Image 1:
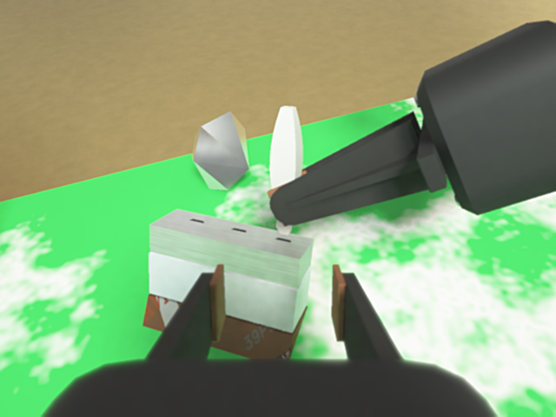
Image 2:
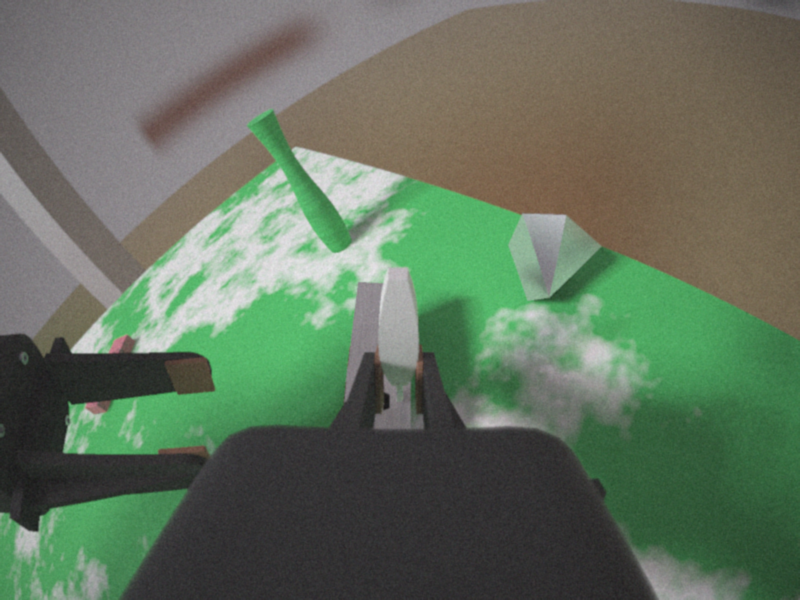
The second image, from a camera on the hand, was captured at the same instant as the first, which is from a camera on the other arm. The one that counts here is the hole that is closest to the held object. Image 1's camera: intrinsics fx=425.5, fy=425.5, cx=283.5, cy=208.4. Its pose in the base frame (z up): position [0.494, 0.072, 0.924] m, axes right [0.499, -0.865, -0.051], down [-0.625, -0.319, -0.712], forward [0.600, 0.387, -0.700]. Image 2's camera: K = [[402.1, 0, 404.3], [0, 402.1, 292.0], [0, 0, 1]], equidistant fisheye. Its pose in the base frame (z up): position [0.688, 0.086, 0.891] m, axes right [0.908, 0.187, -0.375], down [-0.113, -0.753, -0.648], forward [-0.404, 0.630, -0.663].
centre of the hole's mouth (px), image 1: [283, 239]
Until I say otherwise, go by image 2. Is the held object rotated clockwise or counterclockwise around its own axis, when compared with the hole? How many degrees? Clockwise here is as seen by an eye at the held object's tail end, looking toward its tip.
0.2° counterclockwise
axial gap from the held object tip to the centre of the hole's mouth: 1 mm
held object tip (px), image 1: [284, 234]
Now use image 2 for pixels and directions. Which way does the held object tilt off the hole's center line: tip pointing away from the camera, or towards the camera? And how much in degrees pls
2.6° towards
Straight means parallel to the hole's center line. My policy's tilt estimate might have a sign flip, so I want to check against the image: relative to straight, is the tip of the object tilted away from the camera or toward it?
The tip is tilted toward the camera.
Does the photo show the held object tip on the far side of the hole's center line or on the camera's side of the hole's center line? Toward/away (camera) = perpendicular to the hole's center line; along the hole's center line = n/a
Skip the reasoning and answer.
far side
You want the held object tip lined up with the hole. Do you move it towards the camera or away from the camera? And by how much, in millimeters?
2 mm towards
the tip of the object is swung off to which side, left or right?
right
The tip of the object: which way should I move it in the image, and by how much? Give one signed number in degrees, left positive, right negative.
3.6°
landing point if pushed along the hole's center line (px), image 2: [399, 398]
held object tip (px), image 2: [399, 397]
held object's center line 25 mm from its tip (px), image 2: [399, 360]
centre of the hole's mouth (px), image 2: [386, 401]
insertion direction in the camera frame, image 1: [-0.09, 0.93, 0.35]
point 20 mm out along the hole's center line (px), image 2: [387, 374]
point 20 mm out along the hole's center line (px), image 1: [287, 202]
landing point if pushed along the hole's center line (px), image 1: [284, 235]
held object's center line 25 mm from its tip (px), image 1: [285, 188]
